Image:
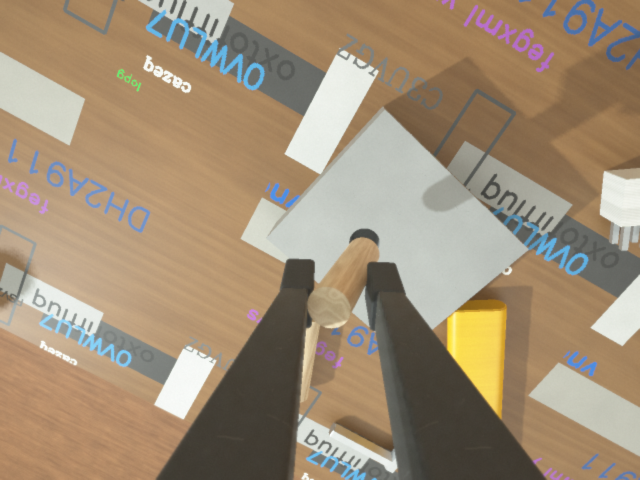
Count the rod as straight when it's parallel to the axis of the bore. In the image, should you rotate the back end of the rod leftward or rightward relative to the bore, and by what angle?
Rightward, 11°

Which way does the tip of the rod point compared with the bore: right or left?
Right

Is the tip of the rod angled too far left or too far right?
Too far right

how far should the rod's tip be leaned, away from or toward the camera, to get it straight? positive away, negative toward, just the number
-3°

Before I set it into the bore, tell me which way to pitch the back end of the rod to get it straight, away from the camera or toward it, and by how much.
Away from the camera by 3°

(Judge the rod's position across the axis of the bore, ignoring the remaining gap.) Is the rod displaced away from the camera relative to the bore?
No

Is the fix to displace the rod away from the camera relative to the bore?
Yes

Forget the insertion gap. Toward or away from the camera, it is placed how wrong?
Too much toward the camera
